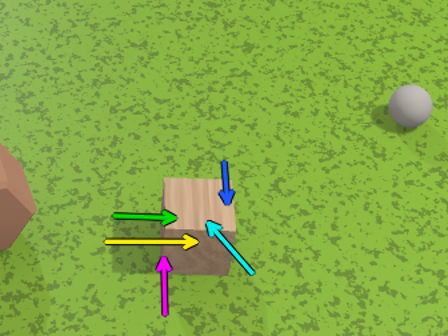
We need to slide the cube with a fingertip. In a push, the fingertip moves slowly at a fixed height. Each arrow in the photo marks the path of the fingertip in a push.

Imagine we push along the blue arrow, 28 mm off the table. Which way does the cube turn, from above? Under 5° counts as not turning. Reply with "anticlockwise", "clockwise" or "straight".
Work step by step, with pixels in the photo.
The push goes from [224, 162] to [227, 202].
In the photo, it goes mostly down.
The center of mass is at [196, 226]. Projected to the push's height, it's at [197, 219].
The push's line passes right of the center of mass.
Pushing down, right of the center of mass, turns it clockwise.
Answer: clockwise
